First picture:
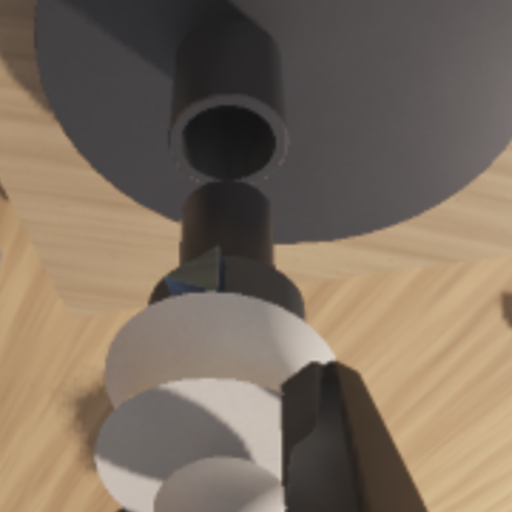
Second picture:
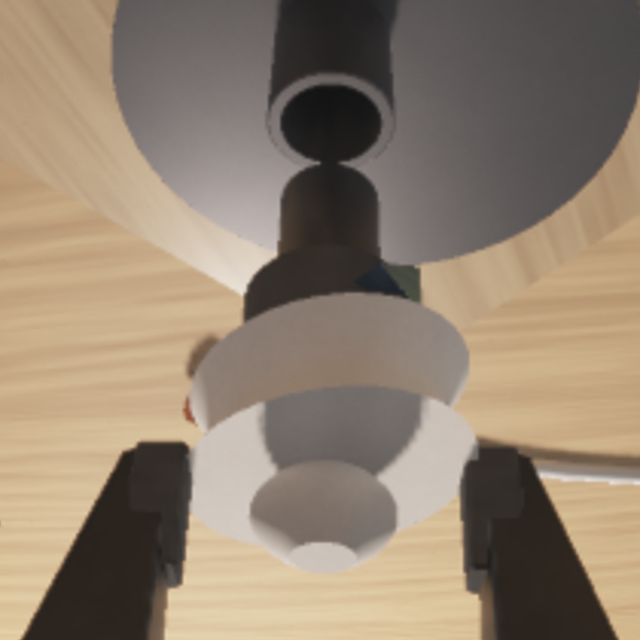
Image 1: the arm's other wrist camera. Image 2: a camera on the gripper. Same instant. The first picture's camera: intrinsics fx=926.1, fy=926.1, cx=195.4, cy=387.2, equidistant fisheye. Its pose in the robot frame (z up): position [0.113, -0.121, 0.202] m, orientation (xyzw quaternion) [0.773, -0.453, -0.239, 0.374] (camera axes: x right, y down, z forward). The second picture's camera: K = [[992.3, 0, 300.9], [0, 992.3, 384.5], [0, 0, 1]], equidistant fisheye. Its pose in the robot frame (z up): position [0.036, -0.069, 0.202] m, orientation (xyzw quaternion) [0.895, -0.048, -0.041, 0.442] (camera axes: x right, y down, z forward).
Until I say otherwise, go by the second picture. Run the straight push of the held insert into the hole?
Yes. It's lined up and straight, so push it straight in.
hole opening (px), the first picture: (228, 143)
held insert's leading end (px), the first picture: (227, 212)
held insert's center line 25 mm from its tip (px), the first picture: (226, 326)
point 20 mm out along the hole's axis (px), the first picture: (227, 218)
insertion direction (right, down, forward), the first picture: [0.03, -0.79, 0.61]
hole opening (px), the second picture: (330, 124)
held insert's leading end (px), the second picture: (329, 198)
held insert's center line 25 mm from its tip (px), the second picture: (327, 320)
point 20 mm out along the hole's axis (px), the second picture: (329, 204)
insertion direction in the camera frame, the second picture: [0.03, -0.79, 0.61]
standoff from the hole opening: 19 mm
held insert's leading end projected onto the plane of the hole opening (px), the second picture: (330, 124)
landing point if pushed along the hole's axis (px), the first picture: (228, 143)
